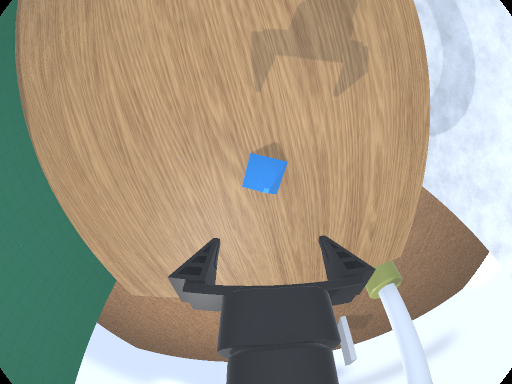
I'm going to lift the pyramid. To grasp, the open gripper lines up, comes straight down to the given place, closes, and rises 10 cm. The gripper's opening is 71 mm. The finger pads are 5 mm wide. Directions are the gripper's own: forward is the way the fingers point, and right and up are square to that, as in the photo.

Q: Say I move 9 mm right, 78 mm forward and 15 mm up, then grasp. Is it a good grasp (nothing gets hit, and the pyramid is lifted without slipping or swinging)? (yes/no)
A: no

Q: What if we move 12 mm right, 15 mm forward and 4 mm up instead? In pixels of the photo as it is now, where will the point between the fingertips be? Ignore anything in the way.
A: (284, 222)

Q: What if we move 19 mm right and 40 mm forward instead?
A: (288, 208)
